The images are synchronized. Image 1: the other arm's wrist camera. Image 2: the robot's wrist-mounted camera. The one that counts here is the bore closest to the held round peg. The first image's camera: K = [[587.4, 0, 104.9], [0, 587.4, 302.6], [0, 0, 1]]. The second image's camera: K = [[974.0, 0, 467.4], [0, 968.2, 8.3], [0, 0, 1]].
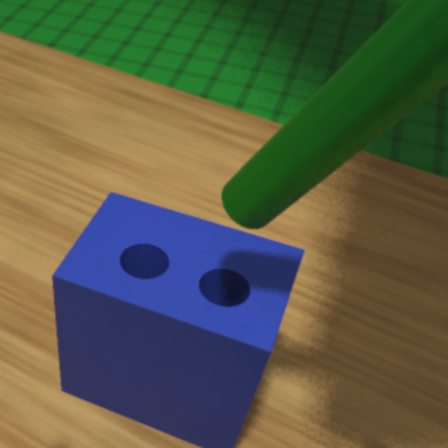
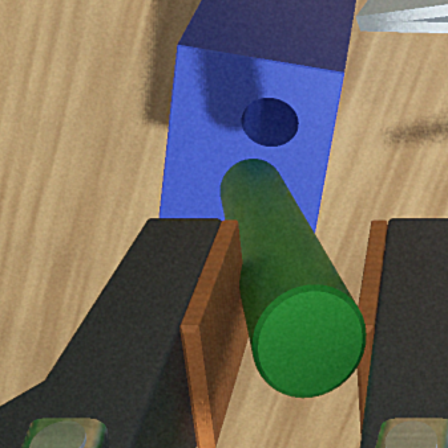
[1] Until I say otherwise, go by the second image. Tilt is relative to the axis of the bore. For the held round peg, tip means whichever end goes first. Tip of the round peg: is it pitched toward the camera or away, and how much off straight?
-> Away, 26°

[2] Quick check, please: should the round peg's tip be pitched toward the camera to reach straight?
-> Yes

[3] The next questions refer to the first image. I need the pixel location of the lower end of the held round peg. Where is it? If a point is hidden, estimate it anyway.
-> (245, 204)

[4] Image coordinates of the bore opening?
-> (224, 287)

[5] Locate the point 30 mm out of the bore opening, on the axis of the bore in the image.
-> (250, 185)

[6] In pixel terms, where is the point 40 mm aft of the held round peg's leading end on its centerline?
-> (397, 69)

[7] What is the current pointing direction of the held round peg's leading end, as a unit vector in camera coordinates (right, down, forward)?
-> [-0.33, 0.33, 0.88]

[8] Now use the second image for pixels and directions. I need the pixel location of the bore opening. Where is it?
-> (270, 122)

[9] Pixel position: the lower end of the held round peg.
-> (251, 188)

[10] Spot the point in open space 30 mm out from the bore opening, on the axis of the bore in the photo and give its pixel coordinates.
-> (246, 203)

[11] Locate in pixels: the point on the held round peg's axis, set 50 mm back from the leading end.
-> (276, 252)

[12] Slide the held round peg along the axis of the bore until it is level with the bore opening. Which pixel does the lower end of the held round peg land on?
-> (270, 122)

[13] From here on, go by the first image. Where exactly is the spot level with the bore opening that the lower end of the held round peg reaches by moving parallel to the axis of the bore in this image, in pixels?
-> (224, 287)

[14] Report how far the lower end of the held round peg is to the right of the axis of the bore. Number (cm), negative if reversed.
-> 0.0
